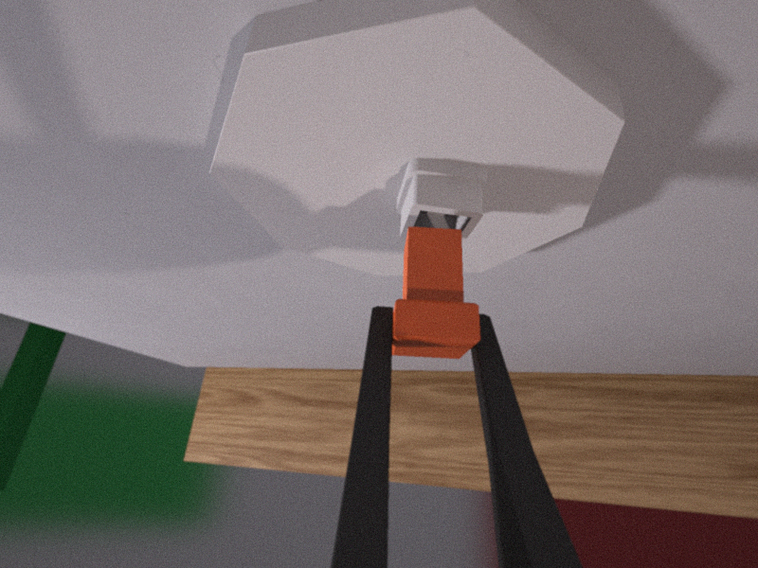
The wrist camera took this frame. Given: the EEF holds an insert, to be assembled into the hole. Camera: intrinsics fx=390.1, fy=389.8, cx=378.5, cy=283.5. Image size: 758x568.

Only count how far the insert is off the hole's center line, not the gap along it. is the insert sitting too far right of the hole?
no

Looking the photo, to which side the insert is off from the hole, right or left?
Left

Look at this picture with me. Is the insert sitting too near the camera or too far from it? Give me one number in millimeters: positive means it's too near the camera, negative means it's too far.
+2.6 mm

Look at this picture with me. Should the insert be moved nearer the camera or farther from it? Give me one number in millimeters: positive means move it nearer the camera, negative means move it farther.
-2.6 mm

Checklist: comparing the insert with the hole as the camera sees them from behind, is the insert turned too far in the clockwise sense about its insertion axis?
No
